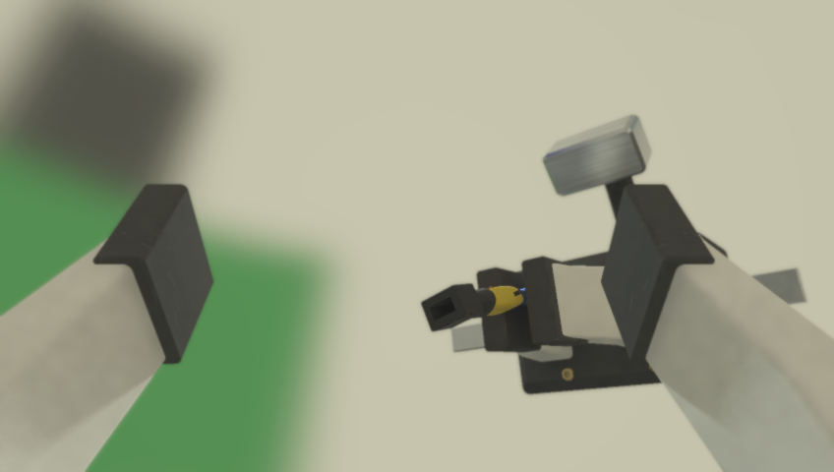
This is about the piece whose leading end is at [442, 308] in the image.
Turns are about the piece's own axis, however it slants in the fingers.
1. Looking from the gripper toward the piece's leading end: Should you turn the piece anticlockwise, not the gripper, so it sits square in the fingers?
Yes
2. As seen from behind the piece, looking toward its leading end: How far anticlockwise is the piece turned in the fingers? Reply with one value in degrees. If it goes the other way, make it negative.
-13
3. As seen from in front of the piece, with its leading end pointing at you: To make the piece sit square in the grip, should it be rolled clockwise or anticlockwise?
Clockwise
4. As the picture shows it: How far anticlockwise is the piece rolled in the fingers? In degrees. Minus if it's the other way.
13
